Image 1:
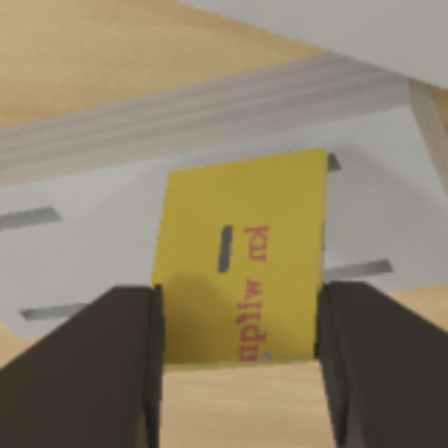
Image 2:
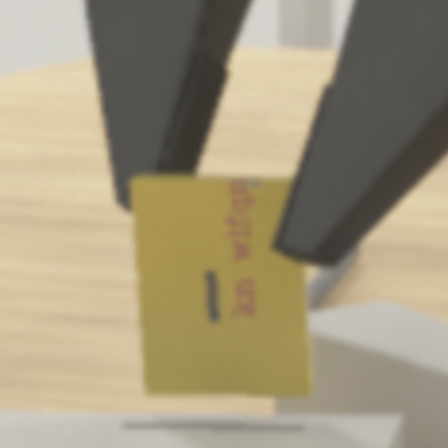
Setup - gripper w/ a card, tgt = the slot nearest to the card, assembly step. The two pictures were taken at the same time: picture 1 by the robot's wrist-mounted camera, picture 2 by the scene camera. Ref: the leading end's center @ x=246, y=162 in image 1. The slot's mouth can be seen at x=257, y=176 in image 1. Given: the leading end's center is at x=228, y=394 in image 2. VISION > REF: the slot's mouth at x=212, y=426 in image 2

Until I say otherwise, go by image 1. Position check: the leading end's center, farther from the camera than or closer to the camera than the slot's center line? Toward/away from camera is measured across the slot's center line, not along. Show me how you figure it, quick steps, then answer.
Image 1: leading end at x=246, y=162, slot at x=257, y=176
Image 2: leading end at x=228, y=394, slot at x=212, y=426
Let g be the gap along the axis, d the offset away from image 1's camera, and s the offset to the right in image 1
s ≈ -1.9 mm
In image 1 it looks -1.8 mm out along the axis: 0.76 g + 0.65 d + 0.01 s = -1.8
In image 2 it looks 4.4 mm out along the axis: 0.98 g - 0.17 d - 0.13 s = 4.4
Solving: g = 3.1 mm, d = -6.4 mm
=> Closer

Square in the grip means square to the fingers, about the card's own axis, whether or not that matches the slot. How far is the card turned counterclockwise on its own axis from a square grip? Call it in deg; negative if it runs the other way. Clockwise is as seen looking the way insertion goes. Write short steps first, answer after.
Across its leading end, its midline runs from x=171, y=174 to x=325, y=149
Square in the fingers, that would run from x=163, y=155 to x=329, y=169
So it's rolled about 22° counterclockwise
=> +22

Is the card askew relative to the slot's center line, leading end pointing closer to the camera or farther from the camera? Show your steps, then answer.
If it were straight, the card would be seen about 48° from end-on
It's seen about 55° from end-on
Its back end leans 55 - 48 = 7° farther from the camera, so its leading end points closer to the camera
=> Closer

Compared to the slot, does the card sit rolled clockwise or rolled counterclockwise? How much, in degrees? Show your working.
Across its leading end, its midline runs from x=171, y=174 to x=325, y=149
Matched to the slot, that would run from x=172, y=175 to x=324, y=148
So it's rolled about 2° clockwise
=> Clockwise, 2°
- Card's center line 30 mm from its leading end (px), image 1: x=226, y=351
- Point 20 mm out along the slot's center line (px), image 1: x=242, y=284
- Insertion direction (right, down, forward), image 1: [0.08, -0.65, 0.76]
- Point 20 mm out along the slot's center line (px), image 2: x=209, y=286
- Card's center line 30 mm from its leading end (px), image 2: x=216, y=191
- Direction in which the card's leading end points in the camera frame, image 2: [0.05, 0.96, 0.27]
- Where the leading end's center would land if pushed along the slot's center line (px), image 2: x=229, y=416
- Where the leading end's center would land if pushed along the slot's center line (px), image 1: x=248, y=146
